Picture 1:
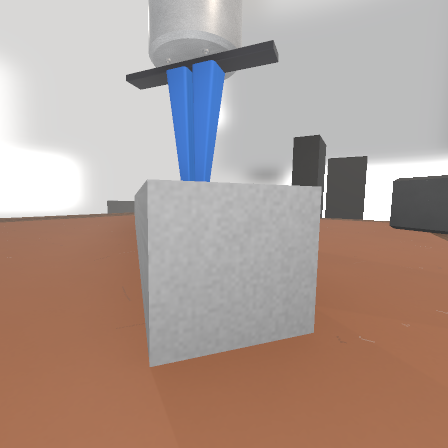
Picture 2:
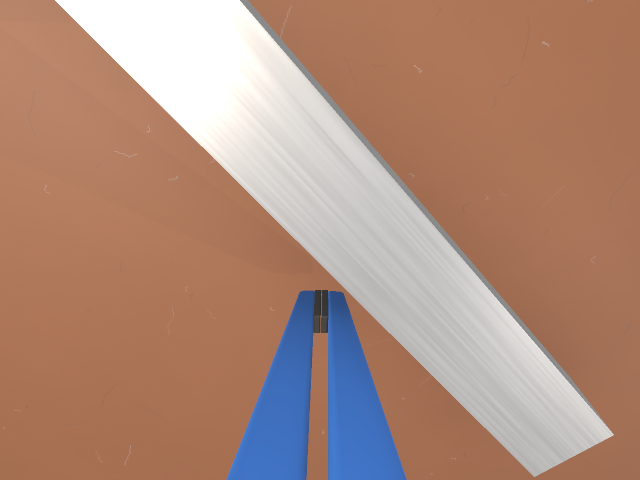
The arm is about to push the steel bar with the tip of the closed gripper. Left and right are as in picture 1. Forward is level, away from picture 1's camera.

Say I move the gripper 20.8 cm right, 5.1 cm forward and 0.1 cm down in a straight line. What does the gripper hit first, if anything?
The mallet
